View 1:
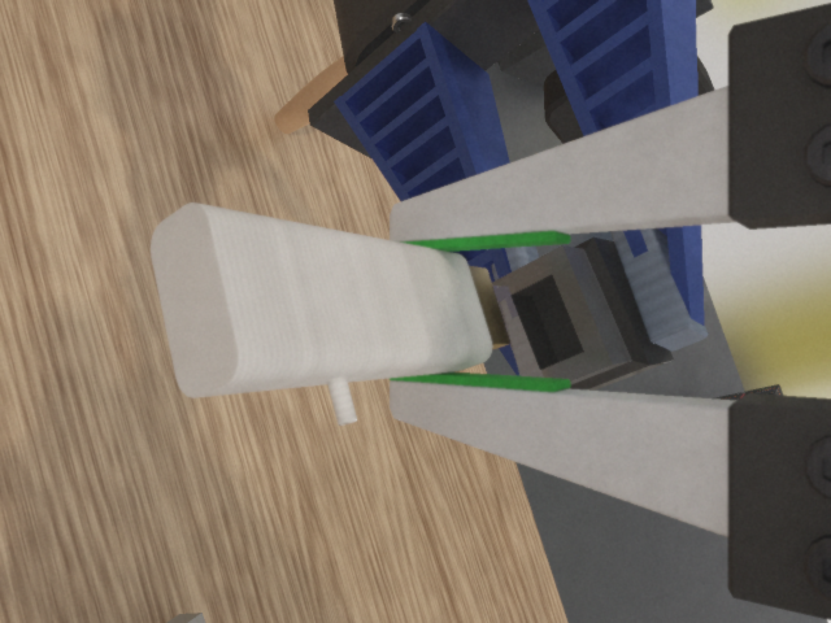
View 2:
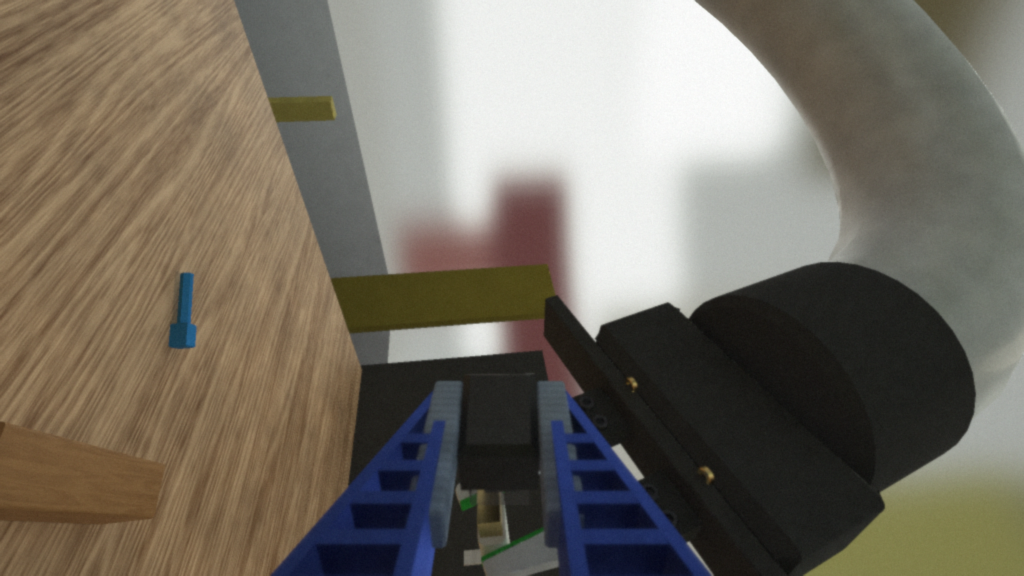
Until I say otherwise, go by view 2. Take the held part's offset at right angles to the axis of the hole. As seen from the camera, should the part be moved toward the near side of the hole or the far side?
far
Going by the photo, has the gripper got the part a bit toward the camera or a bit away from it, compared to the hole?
A bit toward the camera, 2.8 mm.
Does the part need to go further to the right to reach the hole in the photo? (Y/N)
Y
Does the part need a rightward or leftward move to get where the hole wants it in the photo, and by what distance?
Rightward, 3.3 mm
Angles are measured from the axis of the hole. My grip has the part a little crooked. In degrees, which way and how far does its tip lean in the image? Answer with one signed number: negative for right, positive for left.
3.3°
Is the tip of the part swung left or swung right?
It's swung left.
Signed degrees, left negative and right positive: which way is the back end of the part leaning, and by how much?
+3.3°
